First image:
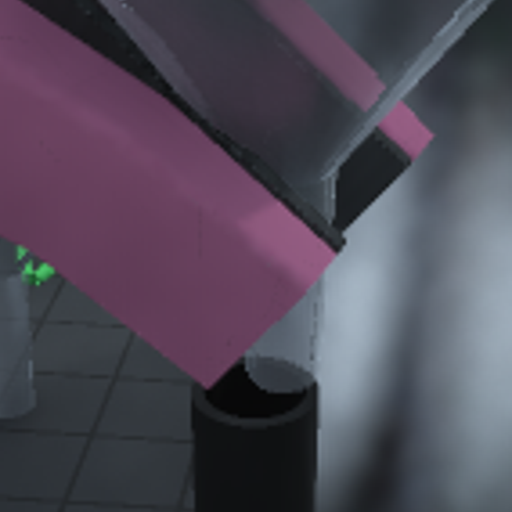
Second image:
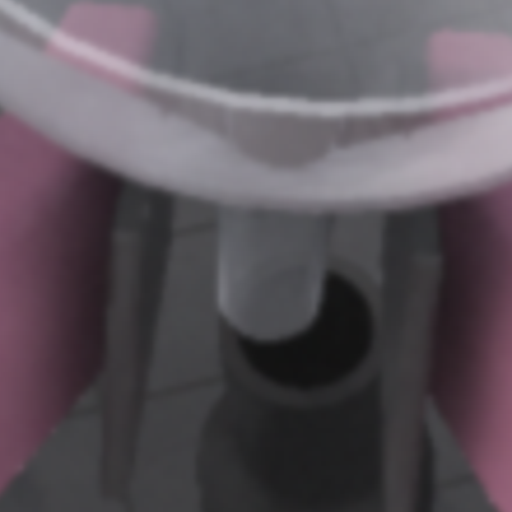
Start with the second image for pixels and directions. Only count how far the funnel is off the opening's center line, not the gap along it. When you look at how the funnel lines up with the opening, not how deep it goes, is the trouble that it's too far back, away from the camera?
Yes
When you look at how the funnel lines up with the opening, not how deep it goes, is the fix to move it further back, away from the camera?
No
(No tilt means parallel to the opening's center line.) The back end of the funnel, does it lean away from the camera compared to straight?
Yes
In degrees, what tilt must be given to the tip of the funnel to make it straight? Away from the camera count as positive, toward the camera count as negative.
+2°
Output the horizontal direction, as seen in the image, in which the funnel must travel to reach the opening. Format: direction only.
right
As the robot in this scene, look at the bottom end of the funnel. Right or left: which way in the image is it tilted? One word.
left
